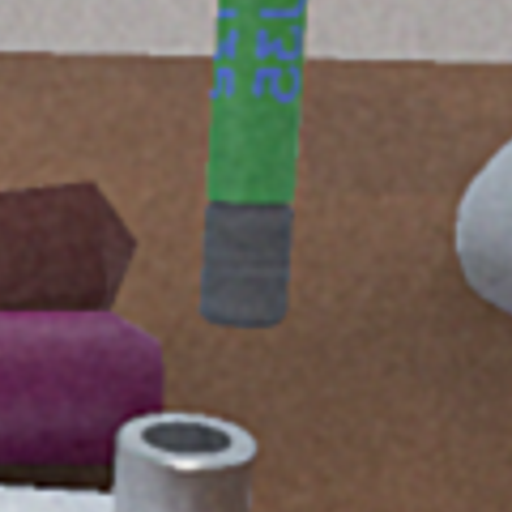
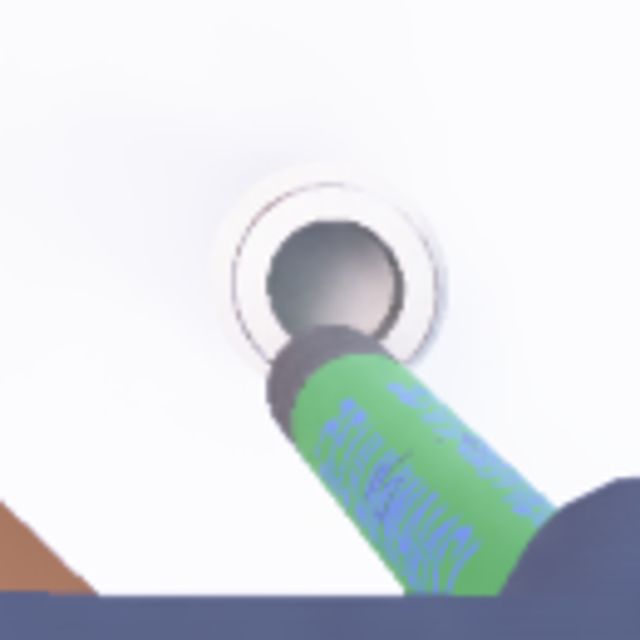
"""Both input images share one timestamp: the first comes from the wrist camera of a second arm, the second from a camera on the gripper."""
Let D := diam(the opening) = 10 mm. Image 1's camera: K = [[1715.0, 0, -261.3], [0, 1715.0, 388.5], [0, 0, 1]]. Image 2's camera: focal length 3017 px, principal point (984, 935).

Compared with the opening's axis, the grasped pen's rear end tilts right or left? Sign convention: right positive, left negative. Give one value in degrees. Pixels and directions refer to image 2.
8
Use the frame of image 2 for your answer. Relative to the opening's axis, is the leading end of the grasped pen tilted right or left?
Left
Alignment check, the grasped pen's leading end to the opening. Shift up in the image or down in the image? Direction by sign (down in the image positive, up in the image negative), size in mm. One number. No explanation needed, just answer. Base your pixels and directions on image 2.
-6.7
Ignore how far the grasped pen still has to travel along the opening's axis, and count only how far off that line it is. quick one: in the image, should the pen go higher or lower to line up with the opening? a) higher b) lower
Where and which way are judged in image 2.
a
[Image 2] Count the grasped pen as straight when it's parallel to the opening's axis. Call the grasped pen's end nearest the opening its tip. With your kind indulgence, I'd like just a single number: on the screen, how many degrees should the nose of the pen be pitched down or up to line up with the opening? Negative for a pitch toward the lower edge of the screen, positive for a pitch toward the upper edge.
-7°
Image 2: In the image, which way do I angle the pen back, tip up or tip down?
Tip down
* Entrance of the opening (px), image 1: (186, 437)
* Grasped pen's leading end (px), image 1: (241, 323)
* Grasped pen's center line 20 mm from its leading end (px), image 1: (253, 141)
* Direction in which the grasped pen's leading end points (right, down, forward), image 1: [-0.01, 0.98, 0.18]
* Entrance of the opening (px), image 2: (336, 287)
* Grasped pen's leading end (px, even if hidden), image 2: (331, 388)
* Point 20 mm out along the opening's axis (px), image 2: (342, 292)
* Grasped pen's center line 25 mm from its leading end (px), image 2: (394, 457)
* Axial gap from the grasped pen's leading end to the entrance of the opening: 12.3 mm
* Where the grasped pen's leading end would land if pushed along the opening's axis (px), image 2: (328, 380)
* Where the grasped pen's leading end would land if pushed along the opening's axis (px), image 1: (232, 426)
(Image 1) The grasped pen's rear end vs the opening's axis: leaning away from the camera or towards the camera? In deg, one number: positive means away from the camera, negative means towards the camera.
10
